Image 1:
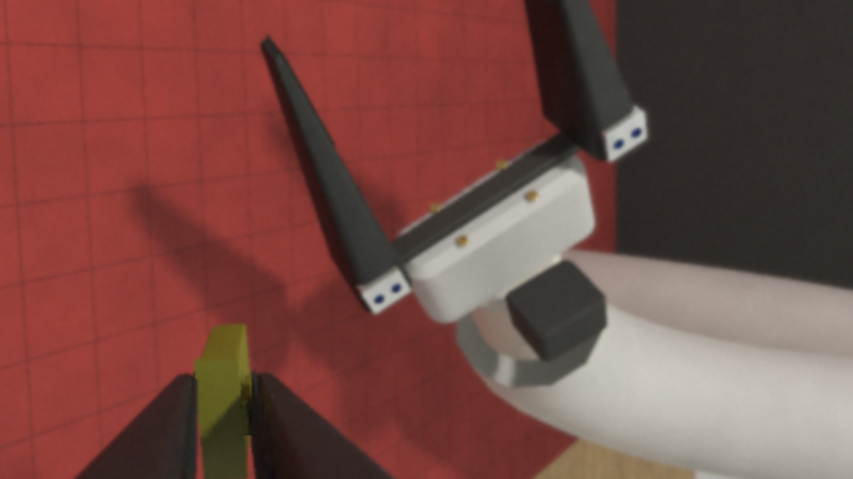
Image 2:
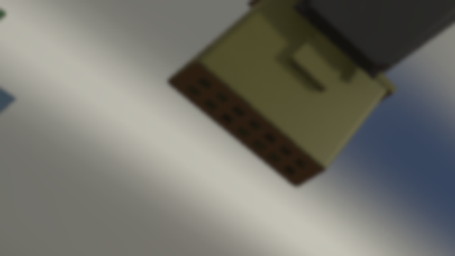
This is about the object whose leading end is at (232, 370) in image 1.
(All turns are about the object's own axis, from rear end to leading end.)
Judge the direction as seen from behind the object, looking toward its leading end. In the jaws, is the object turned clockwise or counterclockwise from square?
Counterclockwise
